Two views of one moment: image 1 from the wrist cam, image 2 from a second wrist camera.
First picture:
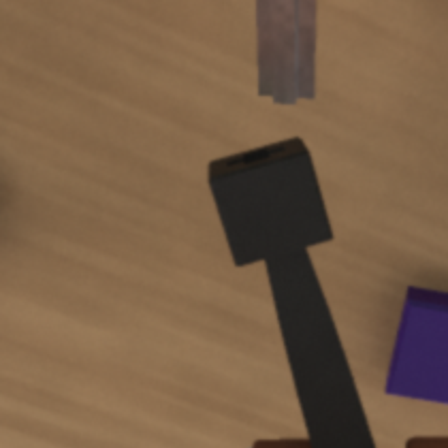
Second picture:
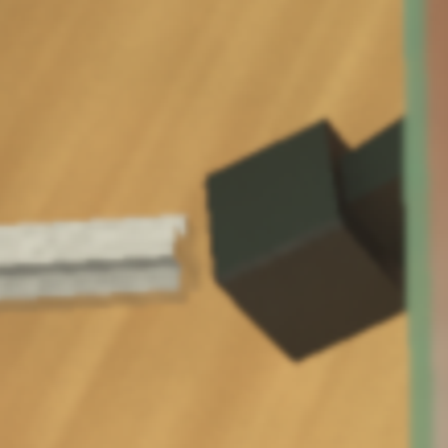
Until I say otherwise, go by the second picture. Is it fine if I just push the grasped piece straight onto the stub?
Not yet. Tilt the grasped piece's tail end 21° down in the image and 4° away from the camera, pivoting on its leading end. Twist it 13° counterclockwise, as seen from its tail end. Shift the grasped piece 1.0 mm up in the image and 4.0 mm away from the camera. Then push it straight on.
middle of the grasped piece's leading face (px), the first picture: [255, 156]
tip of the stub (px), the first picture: [287, 93]
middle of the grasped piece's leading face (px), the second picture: [248, 271]
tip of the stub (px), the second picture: [187, 259]
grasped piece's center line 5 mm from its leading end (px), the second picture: [319, 237]
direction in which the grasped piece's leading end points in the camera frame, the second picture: [-0.90, 0.41, 0.12]
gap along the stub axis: 5.1 mm
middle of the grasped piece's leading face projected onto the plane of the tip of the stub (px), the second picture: [167, 275]
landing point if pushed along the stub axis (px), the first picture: [254, 104]
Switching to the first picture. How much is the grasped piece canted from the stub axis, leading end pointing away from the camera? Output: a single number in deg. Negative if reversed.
16
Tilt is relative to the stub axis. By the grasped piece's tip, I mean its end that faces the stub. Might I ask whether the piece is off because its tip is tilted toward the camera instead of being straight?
No
